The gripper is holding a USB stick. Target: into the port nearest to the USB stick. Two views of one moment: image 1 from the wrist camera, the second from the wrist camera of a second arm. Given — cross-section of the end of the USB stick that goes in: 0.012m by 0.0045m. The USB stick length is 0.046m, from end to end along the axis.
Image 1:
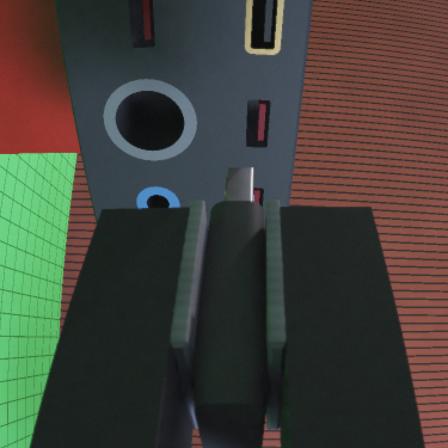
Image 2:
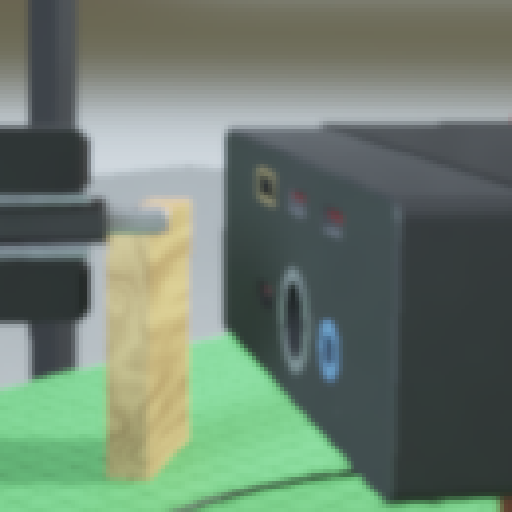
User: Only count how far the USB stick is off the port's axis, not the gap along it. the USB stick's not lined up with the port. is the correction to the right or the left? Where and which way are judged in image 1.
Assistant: to the right
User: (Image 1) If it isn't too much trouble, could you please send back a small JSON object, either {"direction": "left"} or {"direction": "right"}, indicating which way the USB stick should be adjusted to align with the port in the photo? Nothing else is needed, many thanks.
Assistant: {"direction": "right"}
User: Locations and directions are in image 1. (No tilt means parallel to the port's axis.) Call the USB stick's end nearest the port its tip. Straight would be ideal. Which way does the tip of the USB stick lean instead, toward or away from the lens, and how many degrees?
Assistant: Away from the lens, 4°
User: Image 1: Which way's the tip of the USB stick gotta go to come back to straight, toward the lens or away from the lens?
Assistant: Toward
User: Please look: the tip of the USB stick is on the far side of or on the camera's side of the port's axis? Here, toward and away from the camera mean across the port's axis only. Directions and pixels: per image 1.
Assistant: Camera's side
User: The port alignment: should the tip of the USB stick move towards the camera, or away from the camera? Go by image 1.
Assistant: Away
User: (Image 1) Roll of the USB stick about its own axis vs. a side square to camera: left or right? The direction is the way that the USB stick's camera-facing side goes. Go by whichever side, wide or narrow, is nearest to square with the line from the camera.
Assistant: Left
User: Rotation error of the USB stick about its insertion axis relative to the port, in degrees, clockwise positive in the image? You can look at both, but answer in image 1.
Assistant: -3
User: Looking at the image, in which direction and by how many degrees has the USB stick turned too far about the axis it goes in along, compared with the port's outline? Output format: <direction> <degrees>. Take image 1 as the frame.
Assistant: counterclockwise 3
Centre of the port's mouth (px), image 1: x=257, y=124
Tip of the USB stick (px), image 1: x=241, y=195
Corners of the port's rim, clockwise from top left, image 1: x=247, y=99, x=270, y=100, x=267, y=147, x=245, y=146
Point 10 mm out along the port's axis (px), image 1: x=257, y=148
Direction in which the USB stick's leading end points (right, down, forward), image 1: [0.01, -0.67, 0.74]
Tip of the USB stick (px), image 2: x=165, y=219
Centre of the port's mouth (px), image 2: x=296, y=202
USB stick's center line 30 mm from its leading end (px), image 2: x=14, y=221
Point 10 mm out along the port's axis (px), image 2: x=248, y=203
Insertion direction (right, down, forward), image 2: [0.98, -0.01, 0.18]
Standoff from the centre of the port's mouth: 27 mm
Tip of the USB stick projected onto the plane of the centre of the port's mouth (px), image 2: x=294, y=216
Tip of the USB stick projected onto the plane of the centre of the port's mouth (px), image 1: x=244, y=120
